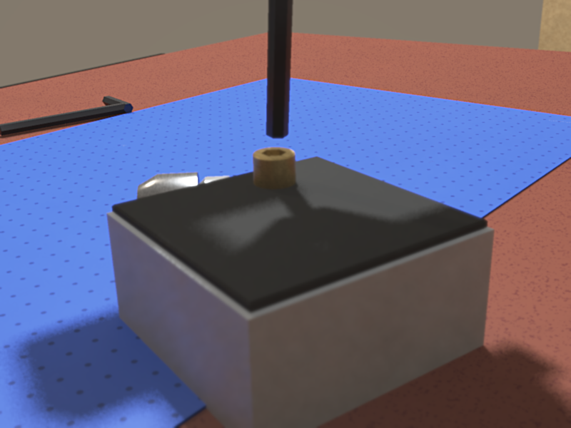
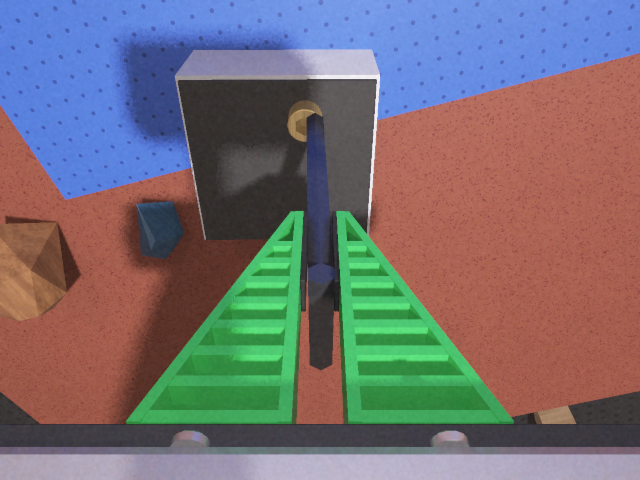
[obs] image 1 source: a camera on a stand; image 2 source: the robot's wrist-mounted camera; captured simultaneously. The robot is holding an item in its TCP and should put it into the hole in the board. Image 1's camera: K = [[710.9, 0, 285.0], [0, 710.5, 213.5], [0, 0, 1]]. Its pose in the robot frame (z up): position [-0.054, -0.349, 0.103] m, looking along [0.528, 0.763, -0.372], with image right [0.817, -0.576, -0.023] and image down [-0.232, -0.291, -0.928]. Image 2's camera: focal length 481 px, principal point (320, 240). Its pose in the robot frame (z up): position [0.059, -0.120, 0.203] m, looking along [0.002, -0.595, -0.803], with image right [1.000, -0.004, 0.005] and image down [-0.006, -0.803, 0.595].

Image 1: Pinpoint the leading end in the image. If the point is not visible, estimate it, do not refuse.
(277, 136)
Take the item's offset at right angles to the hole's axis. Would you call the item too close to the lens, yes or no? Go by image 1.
No
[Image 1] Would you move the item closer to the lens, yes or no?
Yes
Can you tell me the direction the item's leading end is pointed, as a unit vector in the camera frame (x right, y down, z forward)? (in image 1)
[-0.03, 0.91, 0.41]
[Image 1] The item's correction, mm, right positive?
-1.1 mm
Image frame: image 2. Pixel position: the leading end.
(314, 121)
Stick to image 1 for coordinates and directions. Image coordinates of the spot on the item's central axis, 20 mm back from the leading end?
(278, 66)
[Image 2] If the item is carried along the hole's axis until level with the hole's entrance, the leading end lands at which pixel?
(314, 117)
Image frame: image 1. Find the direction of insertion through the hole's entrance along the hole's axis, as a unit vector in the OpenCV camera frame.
[0.02, 0.93, 0.37]
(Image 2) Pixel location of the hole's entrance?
(304, 126)
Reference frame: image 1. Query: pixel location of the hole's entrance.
(273, 152)
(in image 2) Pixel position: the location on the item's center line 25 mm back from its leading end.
(316, 159)
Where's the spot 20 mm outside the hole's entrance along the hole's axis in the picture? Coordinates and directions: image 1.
(271, 82)
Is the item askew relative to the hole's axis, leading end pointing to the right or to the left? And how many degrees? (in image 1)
3.0° left
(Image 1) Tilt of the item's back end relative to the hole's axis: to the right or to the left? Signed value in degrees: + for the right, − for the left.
+3.0
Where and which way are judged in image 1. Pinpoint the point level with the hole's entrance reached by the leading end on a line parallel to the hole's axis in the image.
(277, 147)
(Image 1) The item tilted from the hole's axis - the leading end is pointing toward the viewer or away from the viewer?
away
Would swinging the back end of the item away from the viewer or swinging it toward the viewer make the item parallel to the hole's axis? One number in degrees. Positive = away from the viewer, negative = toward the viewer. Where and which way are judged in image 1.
+2.4
